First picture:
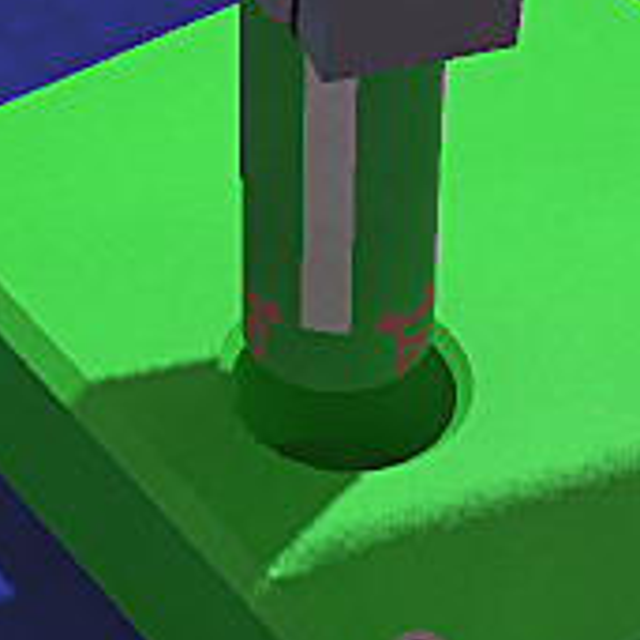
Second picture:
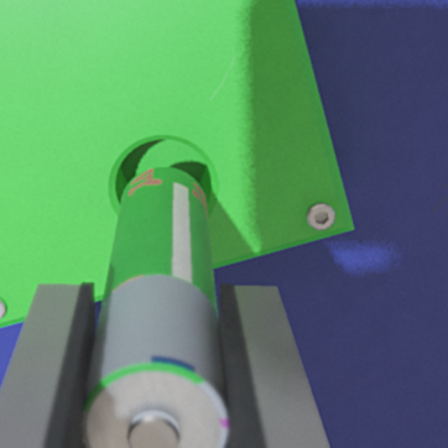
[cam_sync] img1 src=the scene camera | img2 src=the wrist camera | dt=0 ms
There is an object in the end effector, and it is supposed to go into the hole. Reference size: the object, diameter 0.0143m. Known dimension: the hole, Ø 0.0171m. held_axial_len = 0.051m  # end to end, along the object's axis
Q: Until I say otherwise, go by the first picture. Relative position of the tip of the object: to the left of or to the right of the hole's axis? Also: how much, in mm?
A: Left, 1 mm
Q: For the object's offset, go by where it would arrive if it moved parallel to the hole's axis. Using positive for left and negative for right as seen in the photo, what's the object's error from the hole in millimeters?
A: +1 mm
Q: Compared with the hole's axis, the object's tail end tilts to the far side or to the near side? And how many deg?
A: 0.0 deg
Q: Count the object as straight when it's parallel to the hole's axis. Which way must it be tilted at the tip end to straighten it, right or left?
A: left
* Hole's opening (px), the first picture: [344, 377]
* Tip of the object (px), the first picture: [337, 326]
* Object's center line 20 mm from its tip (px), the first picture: [341, 122]
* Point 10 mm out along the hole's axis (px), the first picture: [353, 281]
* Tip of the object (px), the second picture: [163, 206]
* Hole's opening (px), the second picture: [163, 188]
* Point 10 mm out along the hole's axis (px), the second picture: [163, 210]
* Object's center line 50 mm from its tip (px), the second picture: [153, 429]
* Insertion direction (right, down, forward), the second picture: [0.00, -0.21, 0.98]
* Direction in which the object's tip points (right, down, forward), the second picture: [0.02, -0.26, 0.97]
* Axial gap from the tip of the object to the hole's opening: 6 mm
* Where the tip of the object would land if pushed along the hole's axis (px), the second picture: [163, 193]
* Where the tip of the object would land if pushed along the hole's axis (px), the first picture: [332, 379]
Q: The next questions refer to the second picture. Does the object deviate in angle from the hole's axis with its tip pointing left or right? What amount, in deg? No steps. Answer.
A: Right, 1.2 deg
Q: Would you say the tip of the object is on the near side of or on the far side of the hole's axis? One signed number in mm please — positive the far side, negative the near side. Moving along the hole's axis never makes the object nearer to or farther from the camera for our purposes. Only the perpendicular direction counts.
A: +1
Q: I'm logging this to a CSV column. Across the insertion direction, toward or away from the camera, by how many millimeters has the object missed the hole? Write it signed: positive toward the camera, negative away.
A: -1
